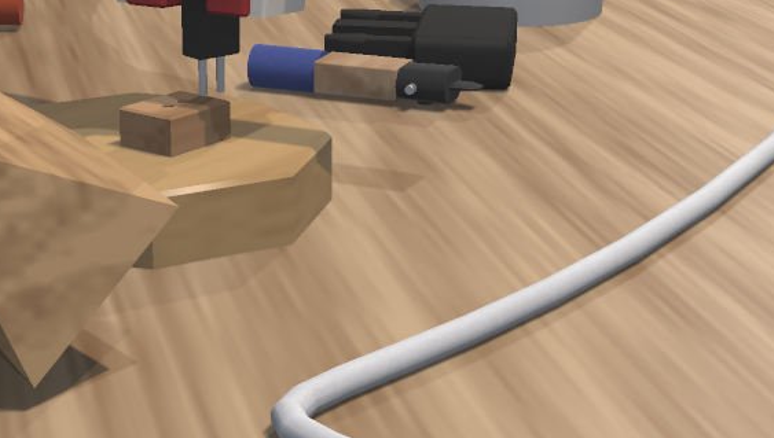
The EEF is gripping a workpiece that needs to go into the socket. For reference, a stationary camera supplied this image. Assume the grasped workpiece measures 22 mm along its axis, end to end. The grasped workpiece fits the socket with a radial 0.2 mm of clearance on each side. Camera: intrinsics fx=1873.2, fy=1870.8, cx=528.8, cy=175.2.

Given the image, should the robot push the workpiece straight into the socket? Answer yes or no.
No. Roll the workpiece 12° counterclockwise, as seen from its top. Move the workpiece 5.7 mm left and 5.7 mm closer to the camera. Then push it straight in.
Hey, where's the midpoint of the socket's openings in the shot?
[175, 103]
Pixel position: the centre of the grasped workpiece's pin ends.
[211, 93]
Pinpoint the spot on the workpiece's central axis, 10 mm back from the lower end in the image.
[211, 32]
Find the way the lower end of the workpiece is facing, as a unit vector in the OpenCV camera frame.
[-0.03, 0.96, 0.29]
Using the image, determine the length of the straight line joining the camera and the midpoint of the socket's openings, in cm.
29.9 cm
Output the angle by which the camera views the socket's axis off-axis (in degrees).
75
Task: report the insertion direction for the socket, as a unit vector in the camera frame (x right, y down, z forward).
[-0.03, 0.96, 0.29]
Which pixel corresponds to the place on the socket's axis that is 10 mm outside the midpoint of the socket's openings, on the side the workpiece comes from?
[174, 41]
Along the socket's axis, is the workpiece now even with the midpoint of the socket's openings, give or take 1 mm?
yes
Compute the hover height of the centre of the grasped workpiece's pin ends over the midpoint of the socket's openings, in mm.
0.1
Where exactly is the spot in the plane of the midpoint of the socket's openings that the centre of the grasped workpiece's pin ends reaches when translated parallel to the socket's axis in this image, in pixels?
[211, 94]
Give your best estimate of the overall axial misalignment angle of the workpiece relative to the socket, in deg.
0
